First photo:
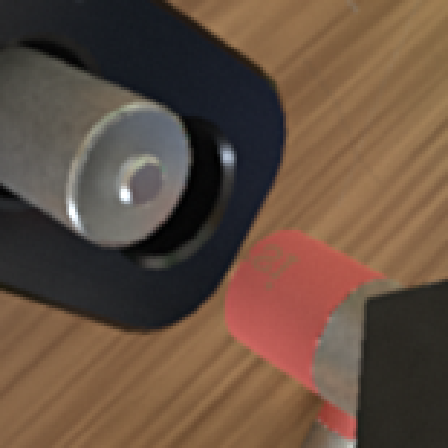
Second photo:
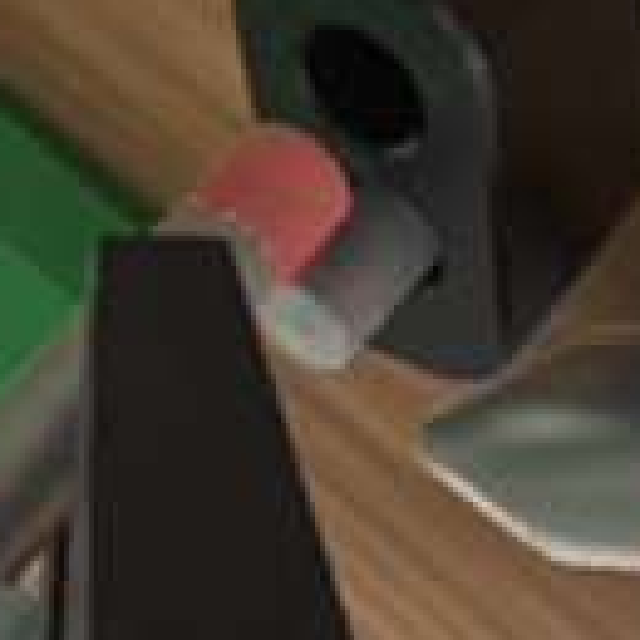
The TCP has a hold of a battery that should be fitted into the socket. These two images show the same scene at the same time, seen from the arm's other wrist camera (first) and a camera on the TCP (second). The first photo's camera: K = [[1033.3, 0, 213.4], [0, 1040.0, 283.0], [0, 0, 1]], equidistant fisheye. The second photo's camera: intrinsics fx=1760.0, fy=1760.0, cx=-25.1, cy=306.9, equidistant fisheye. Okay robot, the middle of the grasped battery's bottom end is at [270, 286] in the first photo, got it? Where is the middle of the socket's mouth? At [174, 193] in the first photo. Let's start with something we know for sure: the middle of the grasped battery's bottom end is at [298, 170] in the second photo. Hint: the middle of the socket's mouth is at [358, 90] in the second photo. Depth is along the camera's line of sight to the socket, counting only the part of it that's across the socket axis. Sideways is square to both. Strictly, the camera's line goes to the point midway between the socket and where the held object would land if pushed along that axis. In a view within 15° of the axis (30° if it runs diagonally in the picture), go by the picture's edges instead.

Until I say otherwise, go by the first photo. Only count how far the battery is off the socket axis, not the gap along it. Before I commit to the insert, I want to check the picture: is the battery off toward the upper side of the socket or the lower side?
It's off toward the lower side in the picture.
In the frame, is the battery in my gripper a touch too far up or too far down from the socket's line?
down
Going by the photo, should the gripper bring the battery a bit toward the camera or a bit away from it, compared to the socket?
A bit toward the camera, 2.0 mm.
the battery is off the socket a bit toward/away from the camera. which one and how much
away, 2.0 mm
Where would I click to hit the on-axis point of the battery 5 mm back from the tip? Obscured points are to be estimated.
[311, 311]
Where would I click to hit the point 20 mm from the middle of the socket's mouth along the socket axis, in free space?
[337, 280]
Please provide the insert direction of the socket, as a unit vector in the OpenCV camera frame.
[-0.66, -0.39, 0.64]
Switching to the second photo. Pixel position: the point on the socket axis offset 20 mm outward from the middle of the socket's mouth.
[222, 226]
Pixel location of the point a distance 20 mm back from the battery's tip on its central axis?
[151, 330]
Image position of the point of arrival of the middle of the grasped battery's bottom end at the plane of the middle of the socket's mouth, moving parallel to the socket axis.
[384, 83]
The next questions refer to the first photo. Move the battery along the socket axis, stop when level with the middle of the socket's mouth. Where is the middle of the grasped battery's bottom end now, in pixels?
[171, 229]
